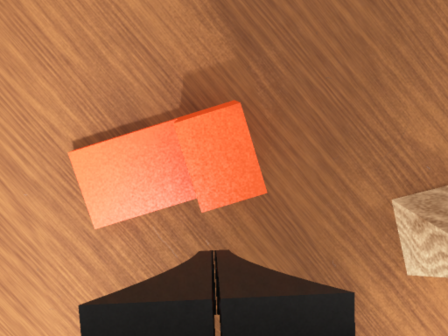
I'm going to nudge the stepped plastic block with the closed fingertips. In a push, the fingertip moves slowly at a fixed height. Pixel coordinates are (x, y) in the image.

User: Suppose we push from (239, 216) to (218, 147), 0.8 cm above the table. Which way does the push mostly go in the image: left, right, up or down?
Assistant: up

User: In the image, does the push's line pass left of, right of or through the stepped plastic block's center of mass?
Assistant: Right of it

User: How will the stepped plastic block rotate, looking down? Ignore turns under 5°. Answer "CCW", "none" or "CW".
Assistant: CCW
